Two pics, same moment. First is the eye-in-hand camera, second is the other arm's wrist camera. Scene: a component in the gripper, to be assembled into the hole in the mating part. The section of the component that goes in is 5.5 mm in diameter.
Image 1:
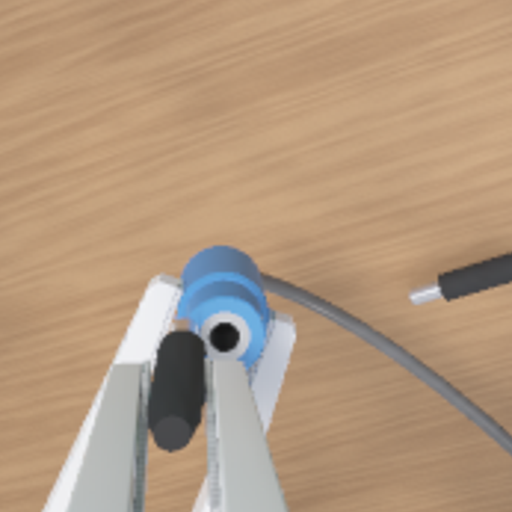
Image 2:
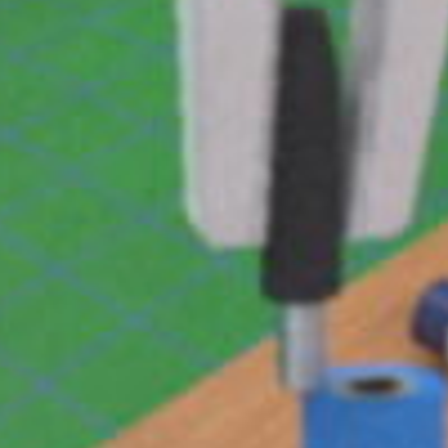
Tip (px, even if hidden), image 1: (184, 329)
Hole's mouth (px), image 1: (224, 337)
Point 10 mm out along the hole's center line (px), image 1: (225, 354)
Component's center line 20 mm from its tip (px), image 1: (179, 373)
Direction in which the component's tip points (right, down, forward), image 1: [-0.09, -0.16, 0.98]
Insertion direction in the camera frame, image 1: [-0.12, -0.10, 0.99]
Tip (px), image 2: (302, 387)
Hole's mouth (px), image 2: (374, 385)
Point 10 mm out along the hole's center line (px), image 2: (374, 297)
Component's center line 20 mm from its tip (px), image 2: (300, 210)
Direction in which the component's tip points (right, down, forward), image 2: [-0.03, 0.97, 0.22]
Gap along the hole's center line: 0.03 cm
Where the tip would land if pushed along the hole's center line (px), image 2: (302, 389)
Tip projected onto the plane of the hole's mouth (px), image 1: (184, 329)
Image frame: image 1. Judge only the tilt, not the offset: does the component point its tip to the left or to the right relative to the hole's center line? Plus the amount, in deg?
Right, 2°
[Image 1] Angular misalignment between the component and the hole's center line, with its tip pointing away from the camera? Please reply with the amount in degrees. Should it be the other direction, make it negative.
-4
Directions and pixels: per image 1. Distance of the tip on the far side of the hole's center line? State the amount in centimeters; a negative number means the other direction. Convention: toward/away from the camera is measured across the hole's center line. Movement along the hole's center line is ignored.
-0.18
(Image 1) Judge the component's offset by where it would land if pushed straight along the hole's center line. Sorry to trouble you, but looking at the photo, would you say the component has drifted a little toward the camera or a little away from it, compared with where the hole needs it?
toward
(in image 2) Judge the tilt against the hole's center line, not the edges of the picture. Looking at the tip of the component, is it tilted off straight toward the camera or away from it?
Away
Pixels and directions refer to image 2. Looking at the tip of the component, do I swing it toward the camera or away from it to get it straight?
Toward
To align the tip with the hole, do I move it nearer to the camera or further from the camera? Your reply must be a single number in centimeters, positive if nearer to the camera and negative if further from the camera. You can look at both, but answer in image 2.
-0.07
